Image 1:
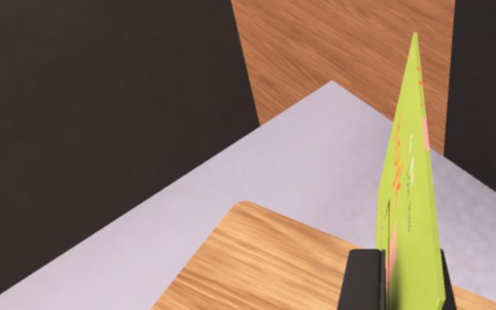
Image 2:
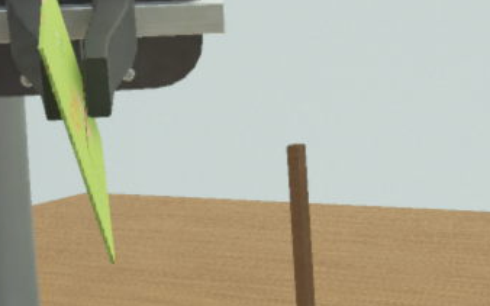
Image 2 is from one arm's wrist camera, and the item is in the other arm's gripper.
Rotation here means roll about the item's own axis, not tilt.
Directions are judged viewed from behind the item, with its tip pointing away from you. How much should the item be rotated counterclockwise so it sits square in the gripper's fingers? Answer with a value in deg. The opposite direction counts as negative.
+11
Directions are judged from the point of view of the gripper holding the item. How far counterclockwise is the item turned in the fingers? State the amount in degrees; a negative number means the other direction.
-11
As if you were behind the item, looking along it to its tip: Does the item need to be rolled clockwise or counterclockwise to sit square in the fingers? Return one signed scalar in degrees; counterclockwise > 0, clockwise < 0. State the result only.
+11
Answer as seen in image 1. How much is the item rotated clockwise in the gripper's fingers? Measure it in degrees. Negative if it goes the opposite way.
+11
